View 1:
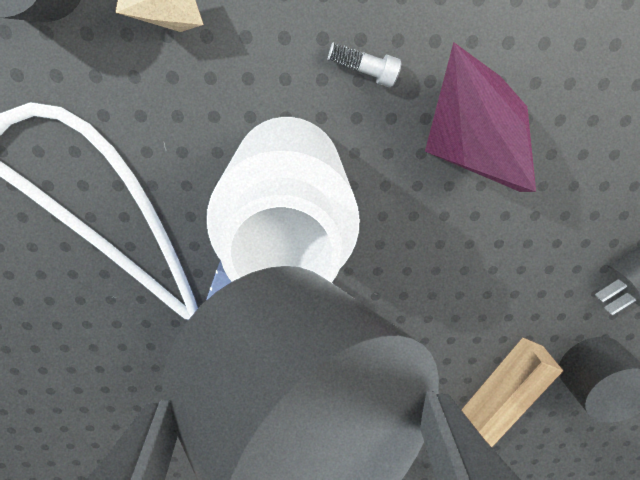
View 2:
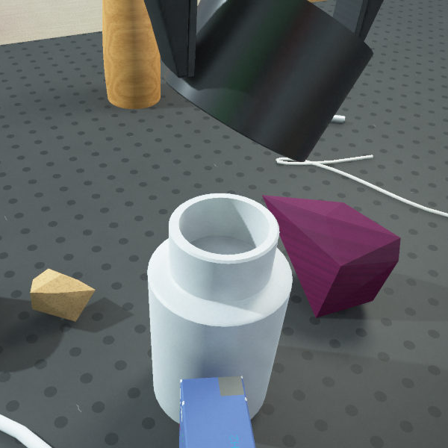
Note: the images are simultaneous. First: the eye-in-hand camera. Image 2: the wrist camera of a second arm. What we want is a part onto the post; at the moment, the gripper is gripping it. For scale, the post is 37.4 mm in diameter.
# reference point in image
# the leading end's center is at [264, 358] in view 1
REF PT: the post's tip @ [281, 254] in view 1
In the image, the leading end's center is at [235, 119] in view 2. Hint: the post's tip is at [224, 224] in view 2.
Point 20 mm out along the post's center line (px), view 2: [228, 173]
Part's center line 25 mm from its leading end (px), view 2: [286, 28]
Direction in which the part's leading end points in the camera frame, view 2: [-0.48, 0.78, 0.41]
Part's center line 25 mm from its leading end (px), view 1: [331, 434]
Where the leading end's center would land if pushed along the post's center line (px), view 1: [274, 269]
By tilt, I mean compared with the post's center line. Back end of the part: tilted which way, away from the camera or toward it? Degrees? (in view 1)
Toward the camera, 6°
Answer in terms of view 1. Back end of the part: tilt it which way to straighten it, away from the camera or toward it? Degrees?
Away from the camera, 6°
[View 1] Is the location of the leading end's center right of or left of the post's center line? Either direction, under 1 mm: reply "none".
Left
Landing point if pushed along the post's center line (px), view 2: [224, 235]
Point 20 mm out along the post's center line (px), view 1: [279, 289]
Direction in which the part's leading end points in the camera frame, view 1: [-0.57, -0.33, 0.75]
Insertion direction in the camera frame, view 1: [-0.05, -0.43, 0.90]
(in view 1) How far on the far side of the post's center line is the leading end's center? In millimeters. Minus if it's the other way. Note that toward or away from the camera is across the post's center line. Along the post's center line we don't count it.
5.3
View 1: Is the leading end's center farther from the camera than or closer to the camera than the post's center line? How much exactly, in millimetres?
Farther, 5.3 mm
